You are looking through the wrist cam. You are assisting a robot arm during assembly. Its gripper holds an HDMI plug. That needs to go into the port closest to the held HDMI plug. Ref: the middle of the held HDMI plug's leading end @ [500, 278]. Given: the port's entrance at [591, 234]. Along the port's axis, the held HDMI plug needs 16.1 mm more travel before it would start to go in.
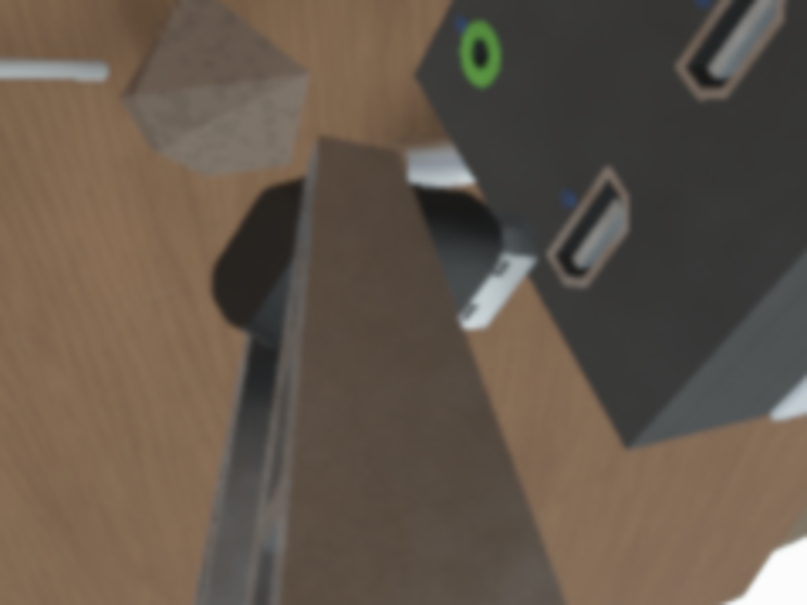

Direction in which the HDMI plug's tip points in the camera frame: [0.74, 0.14, 0.66]
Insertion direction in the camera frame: [0.89, -0.08, 0.45]
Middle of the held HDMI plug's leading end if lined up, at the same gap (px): [475, 252]
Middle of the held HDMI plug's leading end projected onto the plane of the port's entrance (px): [618, 258]
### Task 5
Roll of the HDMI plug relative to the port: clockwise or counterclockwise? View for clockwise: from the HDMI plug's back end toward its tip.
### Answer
Counterclockwise
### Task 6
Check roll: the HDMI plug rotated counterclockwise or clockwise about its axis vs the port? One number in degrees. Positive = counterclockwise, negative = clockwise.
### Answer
10
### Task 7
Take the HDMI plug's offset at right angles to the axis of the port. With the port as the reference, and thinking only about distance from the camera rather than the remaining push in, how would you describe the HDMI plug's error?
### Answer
Closer to the camera than the target
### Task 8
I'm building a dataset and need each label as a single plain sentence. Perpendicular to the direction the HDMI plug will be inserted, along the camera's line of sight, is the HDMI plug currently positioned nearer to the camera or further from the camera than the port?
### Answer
It is positioned nearer to the camera.
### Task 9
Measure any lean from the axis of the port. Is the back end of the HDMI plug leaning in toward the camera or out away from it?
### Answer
toward
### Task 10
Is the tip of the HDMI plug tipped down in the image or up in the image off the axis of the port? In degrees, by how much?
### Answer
Down, 9°
